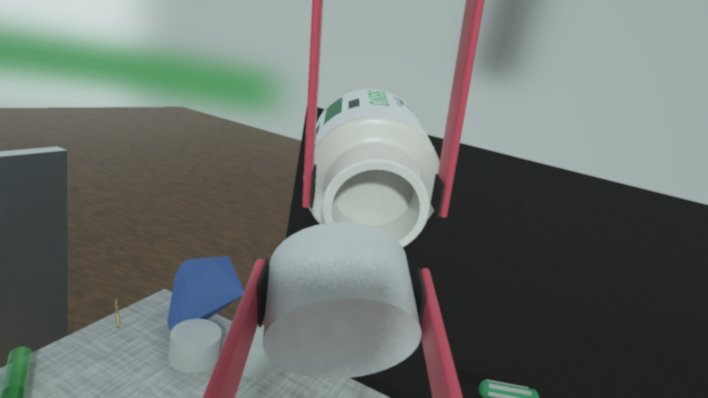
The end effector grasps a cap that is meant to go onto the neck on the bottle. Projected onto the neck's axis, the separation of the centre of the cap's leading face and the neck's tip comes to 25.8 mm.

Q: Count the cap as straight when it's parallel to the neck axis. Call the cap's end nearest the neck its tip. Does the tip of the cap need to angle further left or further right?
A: Further right
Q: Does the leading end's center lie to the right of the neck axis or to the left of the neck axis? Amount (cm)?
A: Left, 1.45 cm
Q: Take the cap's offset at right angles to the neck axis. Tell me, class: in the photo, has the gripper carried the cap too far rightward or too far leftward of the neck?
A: It has carried it too far leftward.
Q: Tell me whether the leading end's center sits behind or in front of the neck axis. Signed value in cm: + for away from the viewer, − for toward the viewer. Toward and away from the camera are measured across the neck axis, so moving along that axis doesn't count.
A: +0.87
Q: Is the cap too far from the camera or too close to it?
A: Too far from the camera, by 8.7 mm.
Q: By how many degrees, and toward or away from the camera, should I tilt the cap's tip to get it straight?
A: 17 degrees, away from the camera.
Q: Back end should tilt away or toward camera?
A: toward
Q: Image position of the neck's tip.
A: (375, 210)
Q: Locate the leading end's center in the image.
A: (338, 268)
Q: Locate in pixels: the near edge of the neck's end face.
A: (375, 162)
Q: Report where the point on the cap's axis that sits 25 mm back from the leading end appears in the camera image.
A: (342, 333)
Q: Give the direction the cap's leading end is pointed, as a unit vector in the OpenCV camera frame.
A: [-0.07, -0.69, 0.72]
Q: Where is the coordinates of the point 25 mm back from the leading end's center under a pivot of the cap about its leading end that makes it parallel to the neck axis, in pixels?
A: (336, 317)
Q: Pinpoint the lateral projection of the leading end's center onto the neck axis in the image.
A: (380, 245)
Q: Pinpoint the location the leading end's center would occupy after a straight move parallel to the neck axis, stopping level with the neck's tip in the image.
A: (340, 230)
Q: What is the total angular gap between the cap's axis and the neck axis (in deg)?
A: 18°
